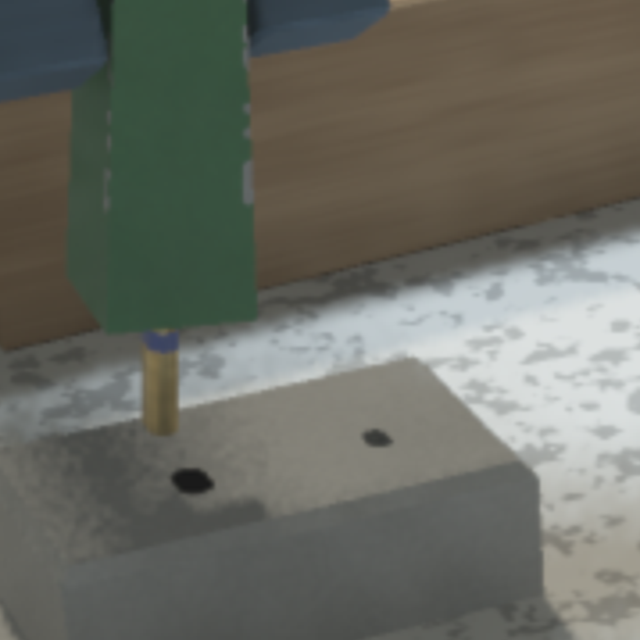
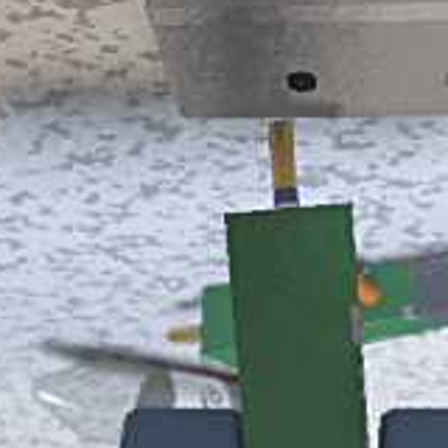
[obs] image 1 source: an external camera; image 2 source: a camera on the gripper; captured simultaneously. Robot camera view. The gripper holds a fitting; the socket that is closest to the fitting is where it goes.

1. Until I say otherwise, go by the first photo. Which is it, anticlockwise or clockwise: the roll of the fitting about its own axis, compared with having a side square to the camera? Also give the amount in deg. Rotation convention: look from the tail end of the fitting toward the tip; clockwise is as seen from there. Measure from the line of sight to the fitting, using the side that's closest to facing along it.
Unclear from this view: somewhere between 0° and 31° anticlockwise. I'd look again from closer, or from another side.
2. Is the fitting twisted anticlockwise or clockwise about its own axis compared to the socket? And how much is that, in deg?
Can't tell exactly from this view: somewhere between 10° clockwise and 20° anticlockwise. I'd look again from closer, or from another side.
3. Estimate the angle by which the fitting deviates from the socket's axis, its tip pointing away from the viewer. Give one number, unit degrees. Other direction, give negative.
-2
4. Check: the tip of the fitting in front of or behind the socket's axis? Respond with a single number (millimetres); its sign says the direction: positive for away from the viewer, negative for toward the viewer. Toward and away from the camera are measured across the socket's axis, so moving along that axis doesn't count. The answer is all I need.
-0.3
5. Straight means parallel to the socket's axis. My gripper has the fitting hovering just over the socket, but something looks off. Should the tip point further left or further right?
Further right.
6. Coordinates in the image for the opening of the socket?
[192, 481]
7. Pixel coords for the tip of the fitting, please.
[159, 425]
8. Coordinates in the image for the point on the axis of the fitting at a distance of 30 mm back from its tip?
[160, 75]
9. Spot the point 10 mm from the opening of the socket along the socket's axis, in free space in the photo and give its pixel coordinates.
[181, 371]
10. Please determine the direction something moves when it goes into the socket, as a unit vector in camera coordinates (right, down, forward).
[0.06, 0.90, 0.43]
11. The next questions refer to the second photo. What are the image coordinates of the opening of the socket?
[302, 82]
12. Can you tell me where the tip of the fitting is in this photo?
[280, 128]
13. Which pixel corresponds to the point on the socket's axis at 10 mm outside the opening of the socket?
[300, 170]
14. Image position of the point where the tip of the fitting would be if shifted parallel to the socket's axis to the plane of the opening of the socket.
[281, 81]
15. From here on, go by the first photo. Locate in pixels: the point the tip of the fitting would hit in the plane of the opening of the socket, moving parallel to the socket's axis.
[165, 485]
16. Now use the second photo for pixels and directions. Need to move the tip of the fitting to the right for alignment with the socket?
yes
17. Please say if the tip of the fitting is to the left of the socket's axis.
yes
